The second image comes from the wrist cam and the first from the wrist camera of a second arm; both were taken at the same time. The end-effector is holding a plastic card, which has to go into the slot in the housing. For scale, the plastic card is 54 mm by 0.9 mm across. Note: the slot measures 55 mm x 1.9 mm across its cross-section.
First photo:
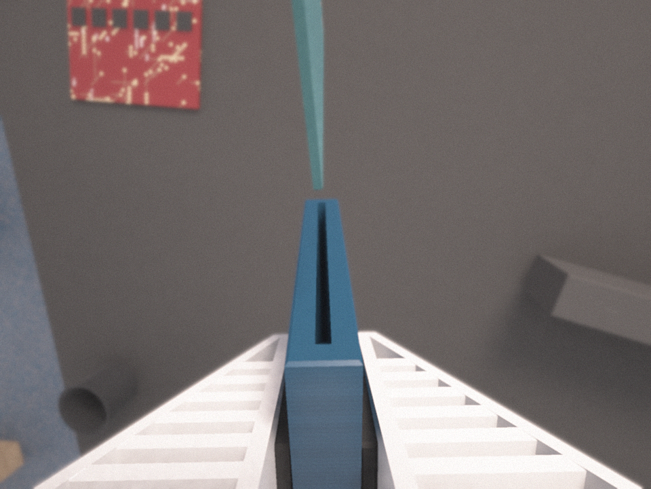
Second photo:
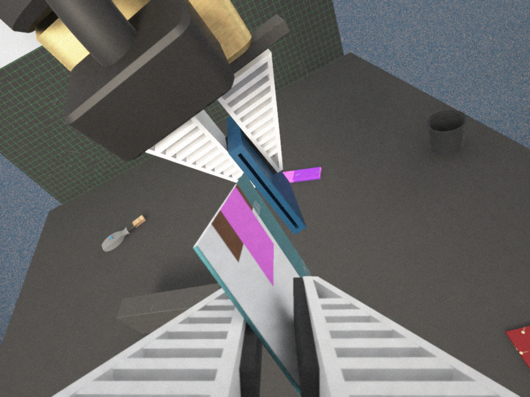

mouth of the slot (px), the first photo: (322, 247)
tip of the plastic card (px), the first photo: (320, 86)
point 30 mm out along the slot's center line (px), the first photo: (317, 58)
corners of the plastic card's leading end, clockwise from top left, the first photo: (319, 37), (323, 36), (322, 182), (313, 183)
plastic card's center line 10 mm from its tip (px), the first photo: (313, 10)
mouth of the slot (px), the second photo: (270, 194)
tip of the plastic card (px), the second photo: (277, 223)
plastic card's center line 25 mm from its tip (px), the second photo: (278, 244)
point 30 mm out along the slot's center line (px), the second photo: (279, 229)
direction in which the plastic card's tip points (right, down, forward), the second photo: [0.04, -0.21, 0.98]
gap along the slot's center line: 26.1 mm
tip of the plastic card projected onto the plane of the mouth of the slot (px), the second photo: (269, 194)
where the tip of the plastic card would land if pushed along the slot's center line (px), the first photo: (324, 247)

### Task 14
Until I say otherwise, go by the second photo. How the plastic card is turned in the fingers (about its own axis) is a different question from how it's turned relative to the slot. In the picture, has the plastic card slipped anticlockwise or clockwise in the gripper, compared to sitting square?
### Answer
anticlockwise

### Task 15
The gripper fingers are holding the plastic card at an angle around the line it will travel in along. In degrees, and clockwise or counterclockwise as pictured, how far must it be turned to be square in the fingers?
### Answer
31 degrees, clockwise

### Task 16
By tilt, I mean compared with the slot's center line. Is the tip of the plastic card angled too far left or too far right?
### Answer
Too far right

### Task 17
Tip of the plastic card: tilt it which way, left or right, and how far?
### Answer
4° to the left

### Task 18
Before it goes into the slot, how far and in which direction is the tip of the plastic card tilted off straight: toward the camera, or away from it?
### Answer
20° away from the camera

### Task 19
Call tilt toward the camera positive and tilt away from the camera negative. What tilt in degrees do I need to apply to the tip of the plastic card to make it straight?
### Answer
+20°

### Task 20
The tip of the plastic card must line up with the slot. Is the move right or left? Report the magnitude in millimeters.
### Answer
right, 0.5 mm

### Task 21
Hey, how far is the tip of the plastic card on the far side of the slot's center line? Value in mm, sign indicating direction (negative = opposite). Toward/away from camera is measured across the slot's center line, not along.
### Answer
-0.2

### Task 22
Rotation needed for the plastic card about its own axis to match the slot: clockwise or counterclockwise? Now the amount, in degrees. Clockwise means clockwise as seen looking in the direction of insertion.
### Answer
counterclockwise, 2°

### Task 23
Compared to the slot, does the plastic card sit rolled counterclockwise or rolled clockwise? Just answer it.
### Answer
clockwise
